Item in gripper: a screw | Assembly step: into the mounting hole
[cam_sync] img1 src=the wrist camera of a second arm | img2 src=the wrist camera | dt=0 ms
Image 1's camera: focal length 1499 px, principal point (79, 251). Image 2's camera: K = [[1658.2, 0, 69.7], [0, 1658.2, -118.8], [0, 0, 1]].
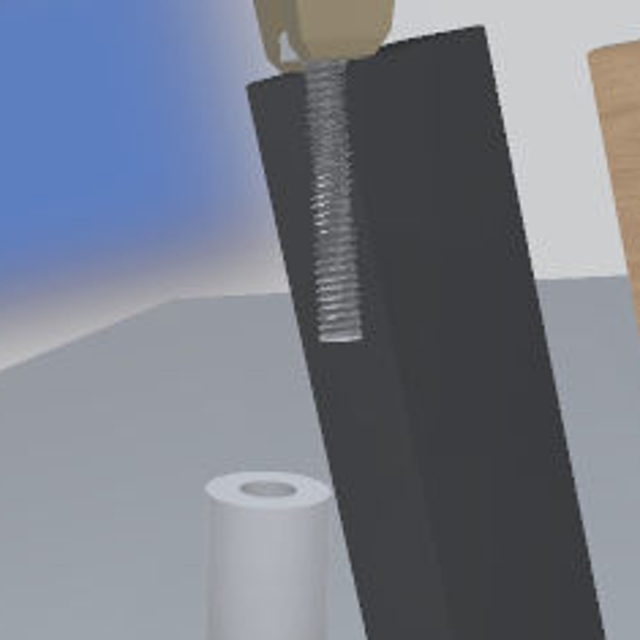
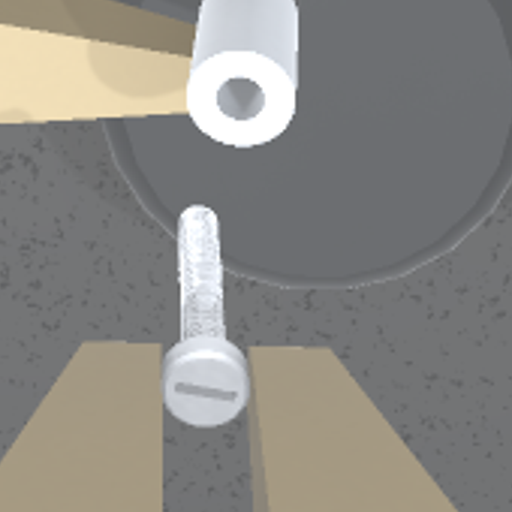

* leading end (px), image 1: (340, 339)
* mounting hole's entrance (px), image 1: (268, 489)
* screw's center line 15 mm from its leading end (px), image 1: (327, 117)
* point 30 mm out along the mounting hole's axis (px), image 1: (273, 59)
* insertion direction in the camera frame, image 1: [0.01, 0.99, 0.14]
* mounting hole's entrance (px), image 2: (240, 98)
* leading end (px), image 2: (198, 222)
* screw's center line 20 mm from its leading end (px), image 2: (205, 383)
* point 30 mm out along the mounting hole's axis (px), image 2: (217, 332)
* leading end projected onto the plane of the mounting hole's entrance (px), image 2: (208, 144)
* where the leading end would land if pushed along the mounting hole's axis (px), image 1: (337, 499)
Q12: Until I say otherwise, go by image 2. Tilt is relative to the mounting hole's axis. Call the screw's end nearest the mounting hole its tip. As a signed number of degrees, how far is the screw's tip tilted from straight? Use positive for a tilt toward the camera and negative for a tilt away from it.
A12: -4°
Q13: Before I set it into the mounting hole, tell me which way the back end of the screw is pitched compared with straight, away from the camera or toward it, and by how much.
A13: Toward the camera by 4°
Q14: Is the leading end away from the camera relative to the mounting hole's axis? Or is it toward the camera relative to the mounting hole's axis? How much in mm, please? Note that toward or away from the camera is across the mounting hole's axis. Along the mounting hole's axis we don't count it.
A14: away, 4.6 mm
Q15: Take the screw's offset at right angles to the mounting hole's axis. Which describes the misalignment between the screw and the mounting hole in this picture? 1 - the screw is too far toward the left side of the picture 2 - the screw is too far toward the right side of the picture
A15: 1
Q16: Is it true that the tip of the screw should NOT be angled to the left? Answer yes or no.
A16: yes
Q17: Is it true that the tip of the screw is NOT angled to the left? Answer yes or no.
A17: no
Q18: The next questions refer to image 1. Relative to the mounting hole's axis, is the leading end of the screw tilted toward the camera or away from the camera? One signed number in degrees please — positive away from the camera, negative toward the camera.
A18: -5
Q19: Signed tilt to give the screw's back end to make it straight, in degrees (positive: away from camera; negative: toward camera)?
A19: -5°
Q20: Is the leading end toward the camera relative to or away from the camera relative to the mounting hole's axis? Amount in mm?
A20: toward, 1.7 mm
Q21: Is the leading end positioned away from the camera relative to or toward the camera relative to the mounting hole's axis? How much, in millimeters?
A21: toward, 1.7 mm
